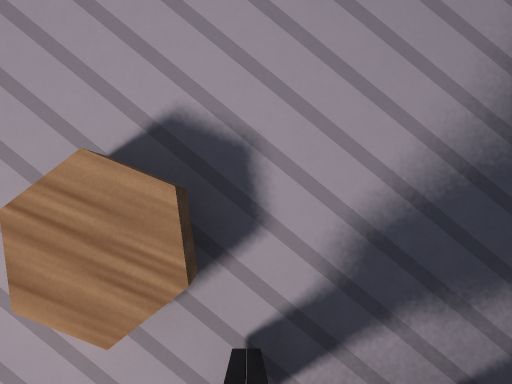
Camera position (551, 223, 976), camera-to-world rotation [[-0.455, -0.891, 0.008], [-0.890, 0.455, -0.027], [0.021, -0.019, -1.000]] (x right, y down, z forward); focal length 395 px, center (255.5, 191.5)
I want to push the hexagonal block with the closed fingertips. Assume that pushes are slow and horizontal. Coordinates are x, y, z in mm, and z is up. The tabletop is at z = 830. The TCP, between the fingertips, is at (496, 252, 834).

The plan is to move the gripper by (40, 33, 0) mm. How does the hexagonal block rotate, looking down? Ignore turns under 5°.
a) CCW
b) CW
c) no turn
b
